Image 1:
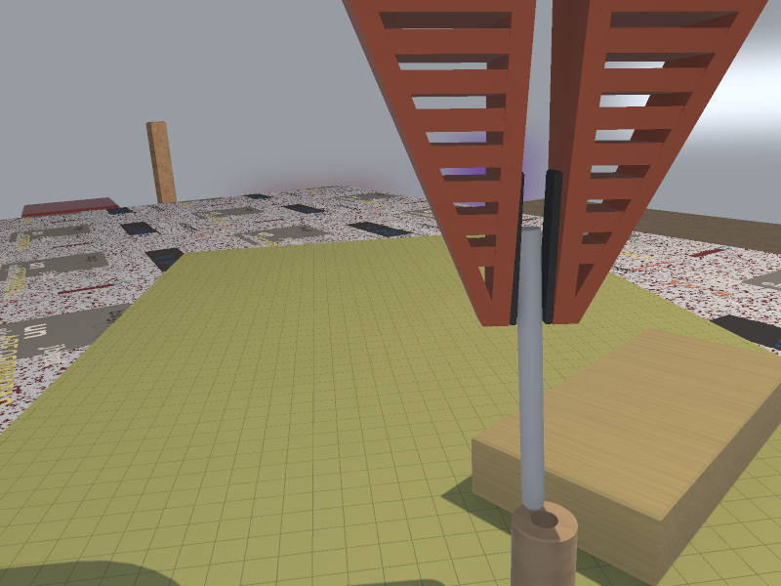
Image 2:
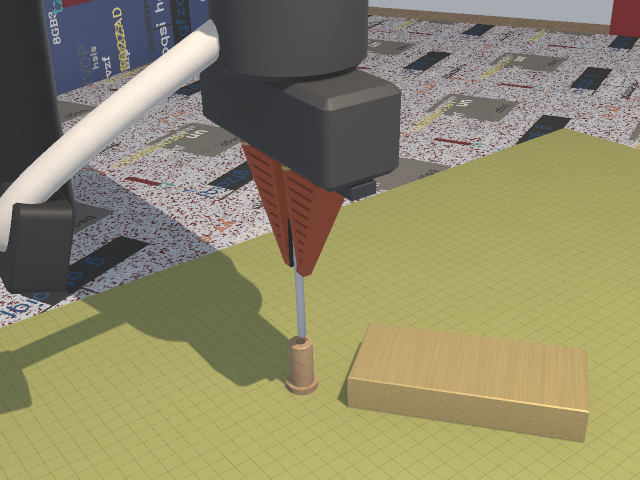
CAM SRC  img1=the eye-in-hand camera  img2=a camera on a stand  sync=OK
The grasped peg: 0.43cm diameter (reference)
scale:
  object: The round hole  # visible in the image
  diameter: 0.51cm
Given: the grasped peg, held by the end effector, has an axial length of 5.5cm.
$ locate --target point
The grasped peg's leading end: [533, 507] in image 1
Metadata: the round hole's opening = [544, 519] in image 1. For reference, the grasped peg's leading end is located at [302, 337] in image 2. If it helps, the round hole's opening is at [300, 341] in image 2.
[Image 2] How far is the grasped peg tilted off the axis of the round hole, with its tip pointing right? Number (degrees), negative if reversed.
0
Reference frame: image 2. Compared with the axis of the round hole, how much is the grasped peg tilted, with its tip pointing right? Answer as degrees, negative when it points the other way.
0
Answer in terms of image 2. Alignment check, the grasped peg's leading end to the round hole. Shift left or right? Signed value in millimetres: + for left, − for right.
1
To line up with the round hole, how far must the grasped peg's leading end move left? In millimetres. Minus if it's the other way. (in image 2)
1
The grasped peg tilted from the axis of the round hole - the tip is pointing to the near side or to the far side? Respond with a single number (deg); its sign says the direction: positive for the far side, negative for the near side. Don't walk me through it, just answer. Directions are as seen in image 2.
-2
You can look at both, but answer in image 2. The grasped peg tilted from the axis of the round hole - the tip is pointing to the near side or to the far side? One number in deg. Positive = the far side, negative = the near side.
-2
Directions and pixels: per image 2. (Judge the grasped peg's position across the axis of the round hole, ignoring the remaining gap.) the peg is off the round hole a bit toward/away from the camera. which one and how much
away, 2 mm
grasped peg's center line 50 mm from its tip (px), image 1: [528, 255]
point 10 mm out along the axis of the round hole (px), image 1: [545, 473]
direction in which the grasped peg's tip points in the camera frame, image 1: [0.08, 0.96, 0.26]
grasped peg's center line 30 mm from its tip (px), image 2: [299, 284]
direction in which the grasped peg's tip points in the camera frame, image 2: [0.04, 0.90, 0.43]
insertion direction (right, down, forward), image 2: [0.03, 0.88, 0.47]
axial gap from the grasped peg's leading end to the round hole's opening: 1 mm
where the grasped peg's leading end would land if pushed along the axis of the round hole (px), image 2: [302, 338]
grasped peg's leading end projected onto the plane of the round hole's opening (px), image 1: [533, 512]
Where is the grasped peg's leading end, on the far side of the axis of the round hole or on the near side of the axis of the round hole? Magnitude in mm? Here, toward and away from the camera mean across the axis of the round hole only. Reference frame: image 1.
far side, 2 mm
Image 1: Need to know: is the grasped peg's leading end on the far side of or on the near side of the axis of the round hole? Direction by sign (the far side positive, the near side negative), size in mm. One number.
2
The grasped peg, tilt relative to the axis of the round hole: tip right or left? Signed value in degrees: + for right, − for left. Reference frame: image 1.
2
